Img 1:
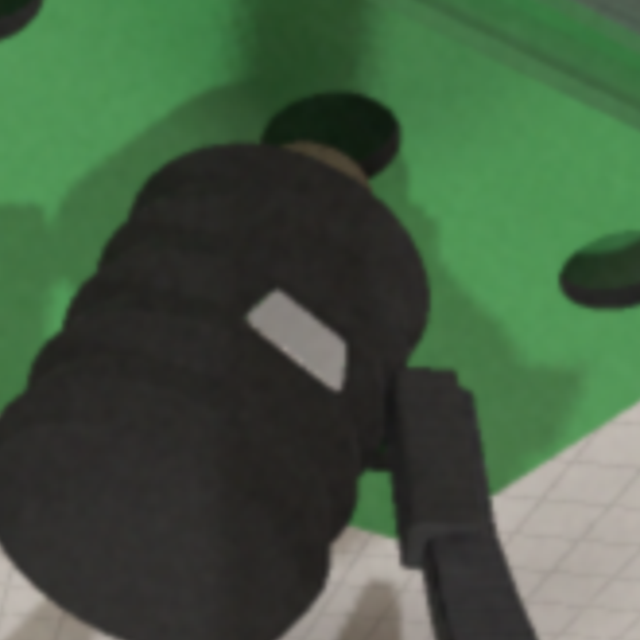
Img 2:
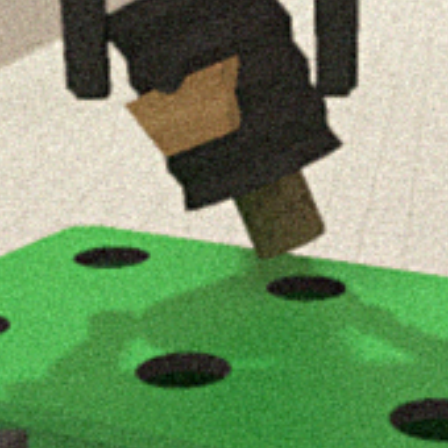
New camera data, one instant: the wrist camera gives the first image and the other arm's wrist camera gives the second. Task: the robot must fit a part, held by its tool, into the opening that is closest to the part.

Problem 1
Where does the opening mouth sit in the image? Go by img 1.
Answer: [330, 143]

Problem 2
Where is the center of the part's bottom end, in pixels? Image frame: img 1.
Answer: [313, 195]

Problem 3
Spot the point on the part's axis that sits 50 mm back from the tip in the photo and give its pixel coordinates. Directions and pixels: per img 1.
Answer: [153, 513]

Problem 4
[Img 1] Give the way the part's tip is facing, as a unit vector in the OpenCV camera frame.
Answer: [0.39, -0.68, 0.62]

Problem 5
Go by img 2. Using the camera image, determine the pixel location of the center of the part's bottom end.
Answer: [292, 244]

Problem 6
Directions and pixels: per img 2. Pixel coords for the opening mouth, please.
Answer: [306, 287]

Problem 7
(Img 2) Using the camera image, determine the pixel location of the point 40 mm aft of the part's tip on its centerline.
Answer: [212, 56]

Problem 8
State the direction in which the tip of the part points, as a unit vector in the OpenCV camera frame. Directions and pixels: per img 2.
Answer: [0.38, 0.89, 0.25]

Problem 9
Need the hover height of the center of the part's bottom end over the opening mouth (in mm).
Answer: 9 mm

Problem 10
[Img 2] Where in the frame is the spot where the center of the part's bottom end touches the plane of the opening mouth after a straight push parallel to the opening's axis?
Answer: [293, 286]

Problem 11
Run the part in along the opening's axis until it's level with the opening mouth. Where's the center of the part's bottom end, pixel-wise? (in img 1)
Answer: [308, 138]

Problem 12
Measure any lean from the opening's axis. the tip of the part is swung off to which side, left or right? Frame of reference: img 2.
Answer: right

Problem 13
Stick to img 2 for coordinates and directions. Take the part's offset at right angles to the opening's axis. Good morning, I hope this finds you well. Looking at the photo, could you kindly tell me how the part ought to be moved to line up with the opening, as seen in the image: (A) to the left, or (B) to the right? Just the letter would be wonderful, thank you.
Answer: B

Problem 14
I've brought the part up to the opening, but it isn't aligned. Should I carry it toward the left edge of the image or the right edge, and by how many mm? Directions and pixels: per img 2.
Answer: The right edge, 3 mm

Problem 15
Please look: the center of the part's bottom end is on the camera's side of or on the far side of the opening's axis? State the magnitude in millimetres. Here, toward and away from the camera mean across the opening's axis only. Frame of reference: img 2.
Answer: far side, 1 mm

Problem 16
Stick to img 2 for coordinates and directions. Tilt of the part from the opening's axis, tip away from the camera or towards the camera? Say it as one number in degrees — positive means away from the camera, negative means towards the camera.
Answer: -8

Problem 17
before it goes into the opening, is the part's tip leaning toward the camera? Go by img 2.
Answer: yes

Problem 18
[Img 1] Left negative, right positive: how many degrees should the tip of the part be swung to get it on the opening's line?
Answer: -20°

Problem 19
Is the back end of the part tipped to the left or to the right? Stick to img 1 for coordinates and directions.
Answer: left
